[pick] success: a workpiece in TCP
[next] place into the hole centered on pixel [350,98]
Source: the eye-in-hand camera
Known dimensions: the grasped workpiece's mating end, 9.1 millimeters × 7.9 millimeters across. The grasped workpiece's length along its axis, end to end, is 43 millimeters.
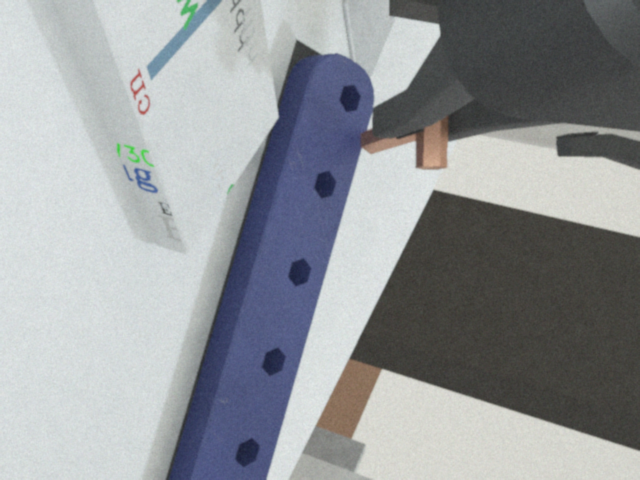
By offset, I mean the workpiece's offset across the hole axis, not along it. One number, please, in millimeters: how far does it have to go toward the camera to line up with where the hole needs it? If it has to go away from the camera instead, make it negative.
+6.4 mm

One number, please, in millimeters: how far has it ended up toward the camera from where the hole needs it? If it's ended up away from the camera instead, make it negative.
-6.4 mm

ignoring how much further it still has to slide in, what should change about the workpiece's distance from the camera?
make it closer

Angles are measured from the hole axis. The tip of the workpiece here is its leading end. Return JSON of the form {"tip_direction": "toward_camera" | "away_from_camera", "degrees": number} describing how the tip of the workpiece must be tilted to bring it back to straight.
{"tip_direction": "toward_camera", "degrees": 15.9}

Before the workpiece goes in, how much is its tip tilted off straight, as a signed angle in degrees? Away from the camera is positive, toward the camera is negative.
+15.9°

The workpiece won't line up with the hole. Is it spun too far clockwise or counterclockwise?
It's spun 14.9° too far counterclockwise.

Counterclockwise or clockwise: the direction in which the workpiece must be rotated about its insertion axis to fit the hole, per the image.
clockwise

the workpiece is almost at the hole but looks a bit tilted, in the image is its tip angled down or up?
its tip is angled down.

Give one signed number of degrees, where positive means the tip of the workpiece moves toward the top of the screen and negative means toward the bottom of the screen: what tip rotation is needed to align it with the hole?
9.8

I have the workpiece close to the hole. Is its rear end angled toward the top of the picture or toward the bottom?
Top

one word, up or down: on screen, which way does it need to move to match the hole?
up

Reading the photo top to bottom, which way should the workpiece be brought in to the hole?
Toward the top

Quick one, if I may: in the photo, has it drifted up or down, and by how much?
Down, 14.5 mm
